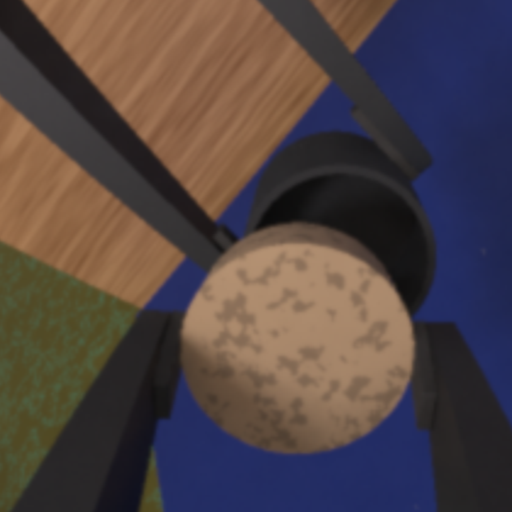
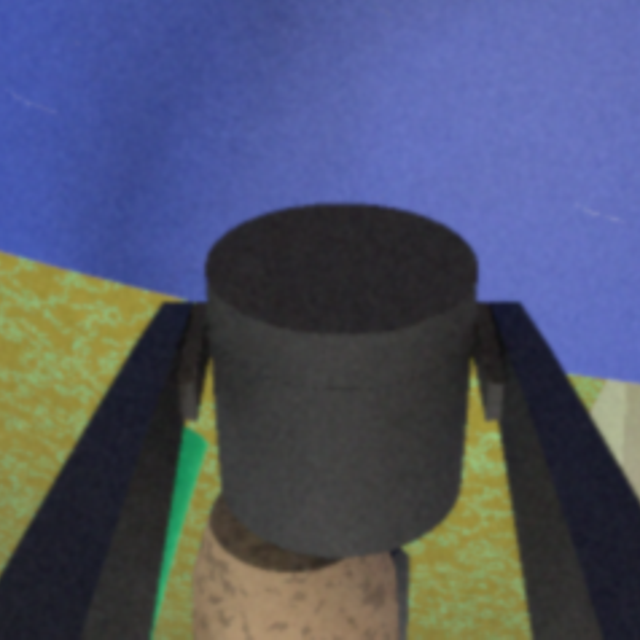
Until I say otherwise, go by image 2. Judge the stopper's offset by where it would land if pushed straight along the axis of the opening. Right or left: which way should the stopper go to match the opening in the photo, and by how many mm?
Right, 7.7 mm

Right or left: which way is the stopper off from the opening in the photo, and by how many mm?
Left, 7.7 mm

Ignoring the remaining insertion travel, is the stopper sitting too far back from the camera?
No.

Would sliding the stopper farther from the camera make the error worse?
No
